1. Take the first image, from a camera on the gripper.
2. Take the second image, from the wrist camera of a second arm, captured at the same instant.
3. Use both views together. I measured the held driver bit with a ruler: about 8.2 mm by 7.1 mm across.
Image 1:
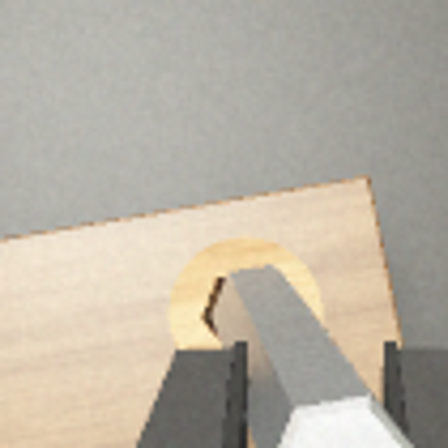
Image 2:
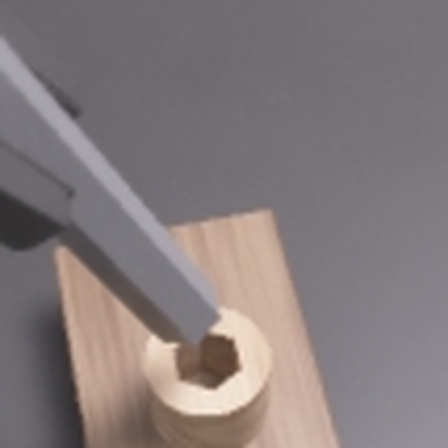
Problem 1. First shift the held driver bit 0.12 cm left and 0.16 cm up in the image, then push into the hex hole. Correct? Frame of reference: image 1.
No. Swing the held driver bit's tail end 6° left and 20° up in the image, pivoting on its tip. Then make that move, and slide it straight in.
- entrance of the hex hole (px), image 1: (245, 311)
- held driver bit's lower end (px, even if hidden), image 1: (257, 306)
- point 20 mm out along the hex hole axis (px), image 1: (242, 267)
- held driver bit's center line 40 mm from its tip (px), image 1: (317, 420)
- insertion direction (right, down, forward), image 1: [-0.04, 0.23, 0.97]
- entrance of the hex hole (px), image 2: (207, 359)
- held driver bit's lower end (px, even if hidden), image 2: (189, 316)
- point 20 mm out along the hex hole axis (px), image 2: (201, 261)
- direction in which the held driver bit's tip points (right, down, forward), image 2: [0.33, 0.40, 0.85]
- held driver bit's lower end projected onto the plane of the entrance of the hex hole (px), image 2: (193, 368)
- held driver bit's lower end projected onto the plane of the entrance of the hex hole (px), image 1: (257, 327)
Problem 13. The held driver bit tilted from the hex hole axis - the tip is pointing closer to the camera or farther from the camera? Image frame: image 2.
farther
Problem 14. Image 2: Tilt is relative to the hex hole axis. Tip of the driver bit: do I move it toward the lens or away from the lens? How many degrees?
Toward the lens, 5°
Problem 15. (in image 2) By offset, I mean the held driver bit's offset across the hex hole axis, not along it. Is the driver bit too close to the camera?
Yes.
